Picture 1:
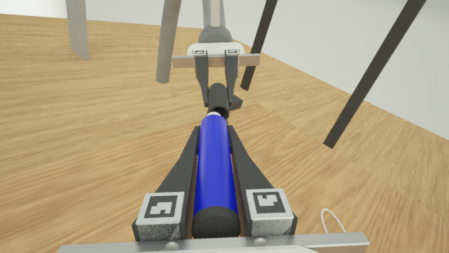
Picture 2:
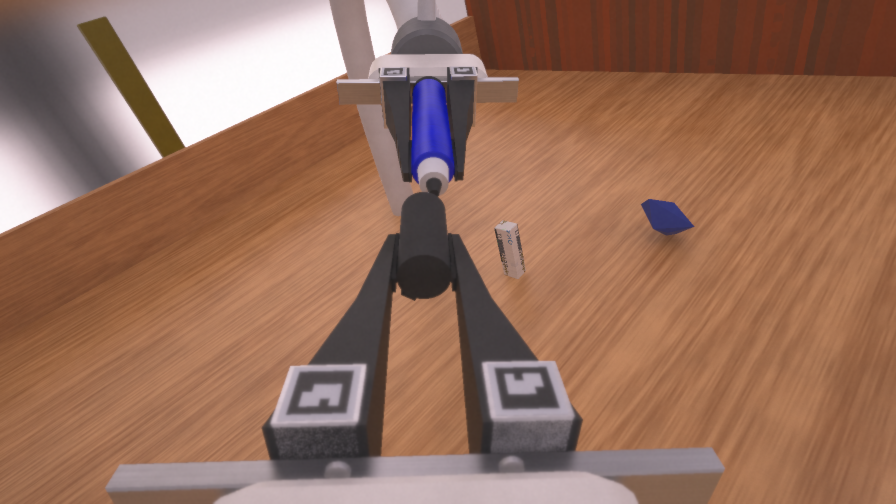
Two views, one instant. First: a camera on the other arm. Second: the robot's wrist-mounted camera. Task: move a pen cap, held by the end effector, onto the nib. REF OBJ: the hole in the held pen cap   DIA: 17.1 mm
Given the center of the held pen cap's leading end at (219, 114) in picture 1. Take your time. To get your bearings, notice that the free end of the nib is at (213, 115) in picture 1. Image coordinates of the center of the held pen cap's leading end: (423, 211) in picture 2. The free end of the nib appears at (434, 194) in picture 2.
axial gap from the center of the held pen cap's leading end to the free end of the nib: 9.0 mm

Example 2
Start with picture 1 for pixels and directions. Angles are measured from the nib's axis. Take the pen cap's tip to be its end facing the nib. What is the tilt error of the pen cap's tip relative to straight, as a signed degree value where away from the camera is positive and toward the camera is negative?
+7°

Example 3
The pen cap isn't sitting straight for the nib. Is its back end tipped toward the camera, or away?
Toward
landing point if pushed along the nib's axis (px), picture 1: (219, 118)
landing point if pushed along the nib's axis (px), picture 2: (423, 200)
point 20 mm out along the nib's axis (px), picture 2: (435, 219)

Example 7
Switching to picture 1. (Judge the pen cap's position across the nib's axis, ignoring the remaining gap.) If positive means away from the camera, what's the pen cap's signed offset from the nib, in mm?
+3.7 mm
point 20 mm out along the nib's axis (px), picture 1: (213, 106)
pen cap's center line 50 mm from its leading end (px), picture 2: (424, 276)
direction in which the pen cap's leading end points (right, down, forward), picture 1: [0.05, 0.57, -0.82]
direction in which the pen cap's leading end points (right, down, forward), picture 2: [-0.05, -0.56, 0.83]

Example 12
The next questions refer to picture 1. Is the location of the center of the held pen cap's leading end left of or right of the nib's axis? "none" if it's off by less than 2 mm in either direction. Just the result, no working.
right

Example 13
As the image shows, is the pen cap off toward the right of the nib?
Yes
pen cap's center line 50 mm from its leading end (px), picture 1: (217, 91)
